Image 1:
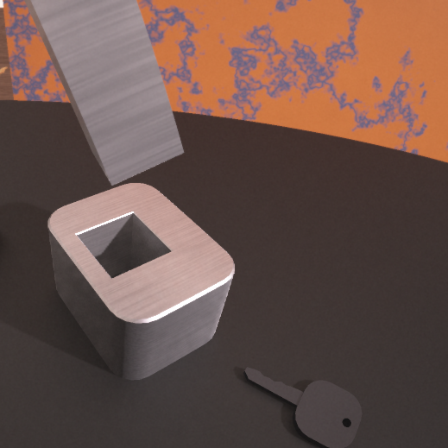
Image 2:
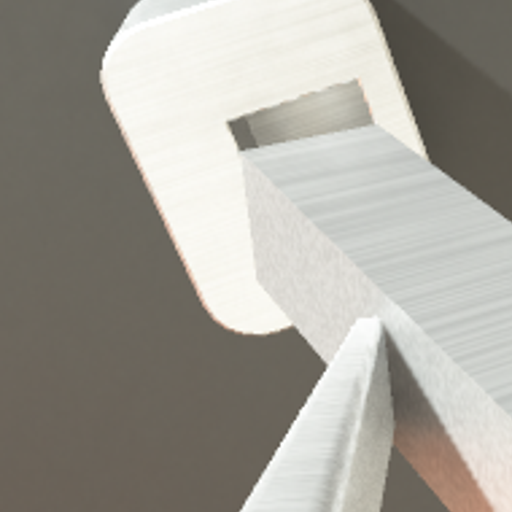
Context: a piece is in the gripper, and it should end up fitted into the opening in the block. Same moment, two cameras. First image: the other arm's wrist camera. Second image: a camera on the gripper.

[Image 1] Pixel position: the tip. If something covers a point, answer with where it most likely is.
(135, 152)
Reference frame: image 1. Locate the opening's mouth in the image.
(123, 242)
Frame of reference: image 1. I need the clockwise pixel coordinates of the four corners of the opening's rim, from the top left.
(76, 234), (133, 212), (171, 250), (111, 277)
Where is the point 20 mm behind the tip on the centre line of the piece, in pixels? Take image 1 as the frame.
(113, 94)
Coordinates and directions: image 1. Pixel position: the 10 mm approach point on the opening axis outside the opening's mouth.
(124, 221)
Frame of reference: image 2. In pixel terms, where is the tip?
(316, 201)
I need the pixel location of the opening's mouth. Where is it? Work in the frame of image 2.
(317, 161)
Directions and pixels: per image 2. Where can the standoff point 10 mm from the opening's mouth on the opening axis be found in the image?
(319, 176)
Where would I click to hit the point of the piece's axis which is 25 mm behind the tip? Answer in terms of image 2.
(379, 260)
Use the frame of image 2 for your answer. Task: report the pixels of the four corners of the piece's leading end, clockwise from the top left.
(242, 152), (374, 126), (383, 245), (258, 276)
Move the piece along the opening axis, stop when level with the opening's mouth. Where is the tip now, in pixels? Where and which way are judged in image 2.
(308, 133)
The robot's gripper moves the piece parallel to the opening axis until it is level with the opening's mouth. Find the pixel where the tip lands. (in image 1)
(131, 251)
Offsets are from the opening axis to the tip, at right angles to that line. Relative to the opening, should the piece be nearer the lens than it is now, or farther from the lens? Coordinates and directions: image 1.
Farther
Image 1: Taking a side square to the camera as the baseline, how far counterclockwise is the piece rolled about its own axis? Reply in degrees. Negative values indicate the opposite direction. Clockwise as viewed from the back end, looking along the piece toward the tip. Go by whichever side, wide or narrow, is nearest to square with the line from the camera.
9
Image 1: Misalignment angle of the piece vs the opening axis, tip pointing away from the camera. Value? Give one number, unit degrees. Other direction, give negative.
1
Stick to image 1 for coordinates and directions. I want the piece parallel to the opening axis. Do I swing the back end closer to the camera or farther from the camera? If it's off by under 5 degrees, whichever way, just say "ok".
ok
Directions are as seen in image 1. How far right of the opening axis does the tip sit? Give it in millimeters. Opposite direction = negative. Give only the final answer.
3
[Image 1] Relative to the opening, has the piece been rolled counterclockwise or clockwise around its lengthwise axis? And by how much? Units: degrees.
14 degrees clockwise
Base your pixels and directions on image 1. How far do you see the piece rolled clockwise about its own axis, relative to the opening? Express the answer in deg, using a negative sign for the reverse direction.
14
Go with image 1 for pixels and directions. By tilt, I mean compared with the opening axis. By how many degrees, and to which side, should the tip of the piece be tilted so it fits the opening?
19° to the left
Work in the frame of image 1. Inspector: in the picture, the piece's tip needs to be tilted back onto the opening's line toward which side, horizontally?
Left
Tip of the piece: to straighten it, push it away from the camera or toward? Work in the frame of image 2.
Away
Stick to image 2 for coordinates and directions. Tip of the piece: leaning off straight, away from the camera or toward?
Toward
